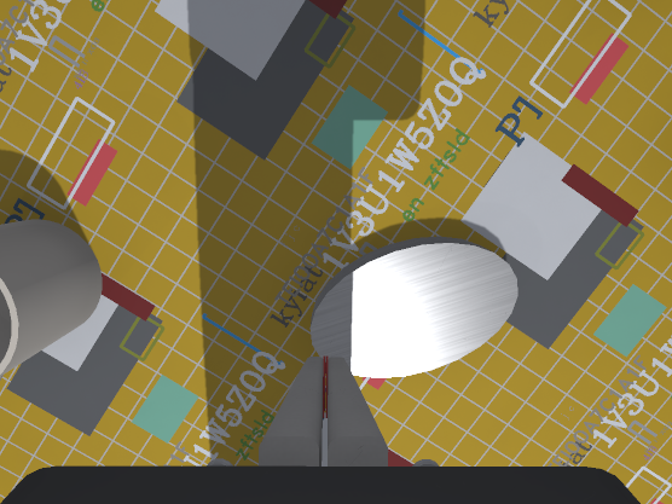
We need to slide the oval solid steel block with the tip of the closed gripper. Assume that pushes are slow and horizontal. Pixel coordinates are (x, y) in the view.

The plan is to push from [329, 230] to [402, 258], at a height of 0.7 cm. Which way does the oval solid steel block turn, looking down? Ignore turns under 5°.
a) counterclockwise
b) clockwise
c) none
b

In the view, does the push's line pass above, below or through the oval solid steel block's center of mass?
Above it
